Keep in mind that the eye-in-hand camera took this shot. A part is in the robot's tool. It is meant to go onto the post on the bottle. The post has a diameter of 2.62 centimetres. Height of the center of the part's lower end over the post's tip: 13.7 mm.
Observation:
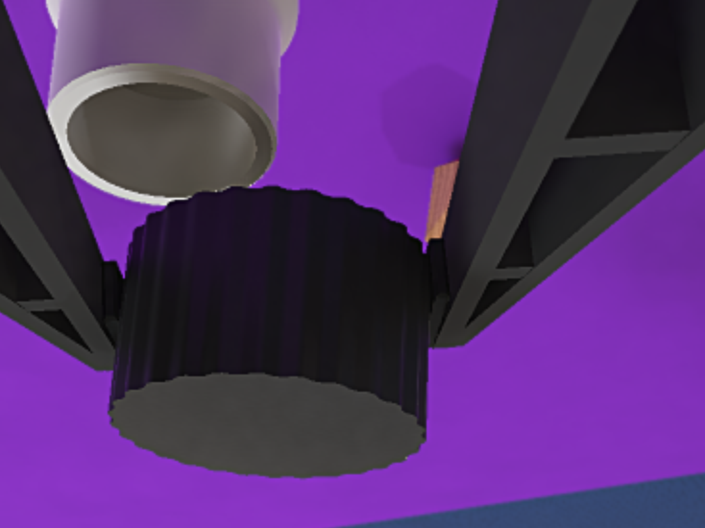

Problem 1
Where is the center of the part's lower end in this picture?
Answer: (279, 268)
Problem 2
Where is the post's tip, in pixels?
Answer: (162, 145)
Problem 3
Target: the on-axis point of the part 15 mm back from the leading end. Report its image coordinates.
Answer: (270, 392)
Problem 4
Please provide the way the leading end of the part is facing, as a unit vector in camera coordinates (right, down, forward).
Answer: [0.07, -0.95, 0.30]
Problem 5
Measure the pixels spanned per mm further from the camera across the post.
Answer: 5.3
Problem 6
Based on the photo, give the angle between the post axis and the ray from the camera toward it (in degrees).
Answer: 55°
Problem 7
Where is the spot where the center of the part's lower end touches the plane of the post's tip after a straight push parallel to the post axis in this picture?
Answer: (282, 164)
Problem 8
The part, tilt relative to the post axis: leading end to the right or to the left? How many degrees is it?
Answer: right, 2°
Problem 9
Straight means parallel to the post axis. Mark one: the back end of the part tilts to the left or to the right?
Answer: left
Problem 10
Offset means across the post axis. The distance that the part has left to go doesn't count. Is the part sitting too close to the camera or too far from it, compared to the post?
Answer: Too far
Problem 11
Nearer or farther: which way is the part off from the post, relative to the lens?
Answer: Farther
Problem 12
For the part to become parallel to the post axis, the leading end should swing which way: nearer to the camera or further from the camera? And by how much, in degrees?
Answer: further, 2°
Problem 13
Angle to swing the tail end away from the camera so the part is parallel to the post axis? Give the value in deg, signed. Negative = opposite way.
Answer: -2
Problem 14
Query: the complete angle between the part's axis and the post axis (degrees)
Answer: 3°
